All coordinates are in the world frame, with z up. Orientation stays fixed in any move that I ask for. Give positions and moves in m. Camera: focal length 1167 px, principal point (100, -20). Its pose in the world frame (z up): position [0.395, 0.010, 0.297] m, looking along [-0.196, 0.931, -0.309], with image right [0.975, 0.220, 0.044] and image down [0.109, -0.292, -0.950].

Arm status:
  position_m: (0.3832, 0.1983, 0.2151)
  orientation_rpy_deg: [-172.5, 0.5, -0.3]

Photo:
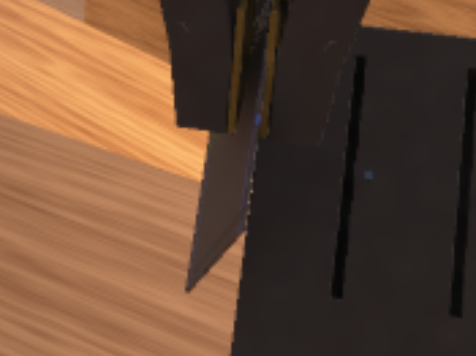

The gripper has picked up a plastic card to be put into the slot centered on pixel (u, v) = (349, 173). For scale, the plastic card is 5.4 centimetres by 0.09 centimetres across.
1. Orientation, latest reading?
[-172.5, 0.5, -0.3]
